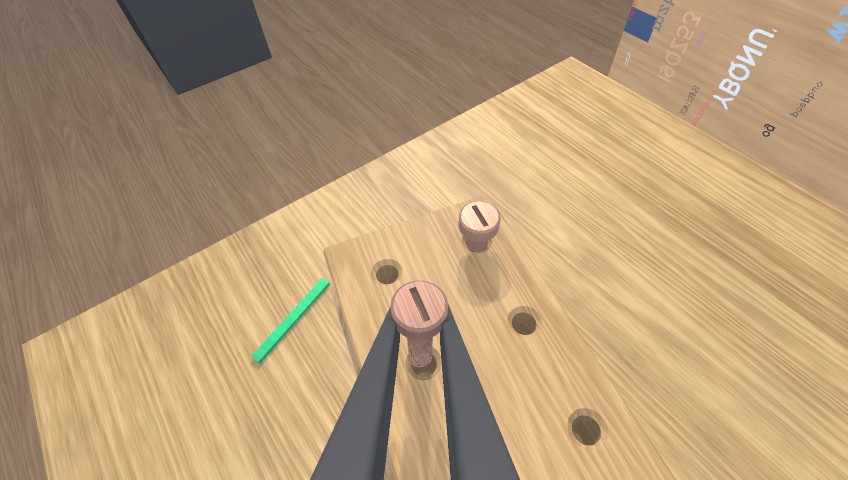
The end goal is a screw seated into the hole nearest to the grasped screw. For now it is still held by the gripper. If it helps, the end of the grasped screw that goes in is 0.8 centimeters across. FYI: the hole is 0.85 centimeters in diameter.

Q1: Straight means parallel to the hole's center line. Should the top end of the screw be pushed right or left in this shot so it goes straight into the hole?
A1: Left.
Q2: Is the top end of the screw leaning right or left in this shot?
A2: Right.
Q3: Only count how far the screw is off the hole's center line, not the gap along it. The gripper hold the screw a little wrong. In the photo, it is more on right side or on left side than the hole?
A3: Left side
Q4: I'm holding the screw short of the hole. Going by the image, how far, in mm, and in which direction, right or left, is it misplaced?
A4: 0.9 mm, left
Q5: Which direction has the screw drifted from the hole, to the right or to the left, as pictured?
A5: It has drifted to the left.
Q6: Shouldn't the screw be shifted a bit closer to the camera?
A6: Yes
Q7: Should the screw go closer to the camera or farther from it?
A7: Closer
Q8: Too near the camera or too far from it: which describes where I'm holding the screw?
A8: Too far from it.
